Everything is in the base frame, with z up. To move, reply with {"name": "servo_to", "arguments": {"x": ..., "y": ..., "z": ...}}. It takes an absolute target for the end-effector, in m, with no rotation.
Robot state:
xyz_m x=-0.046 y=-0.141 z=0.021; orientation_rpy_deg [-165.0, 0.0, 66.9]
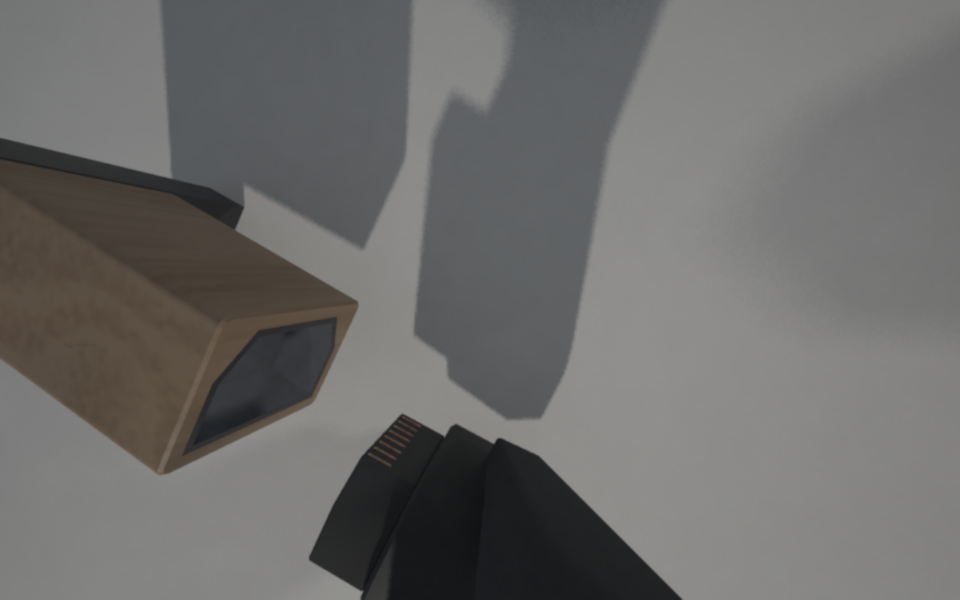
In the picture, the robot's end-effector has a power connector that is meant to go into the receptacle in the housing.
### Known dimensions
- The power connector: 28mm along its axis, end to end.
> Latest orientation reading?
[-165.0, 0.0, 66.9]
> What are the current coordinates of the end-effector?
x=-0.046 y=-0.141 z=0.021
